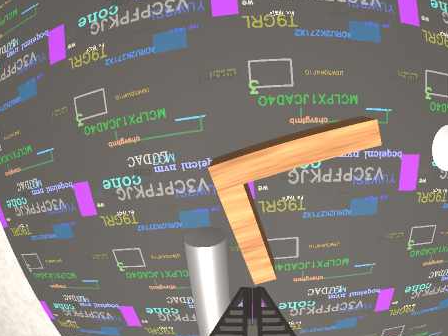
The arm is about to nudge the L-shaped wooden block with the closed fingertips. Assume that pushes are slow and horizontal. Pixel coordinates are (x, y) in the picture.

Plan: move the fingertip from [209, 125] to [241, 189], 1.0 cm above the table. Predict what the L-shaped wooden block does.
It slides, and turns counterclockwise by about 25° (seen from above).
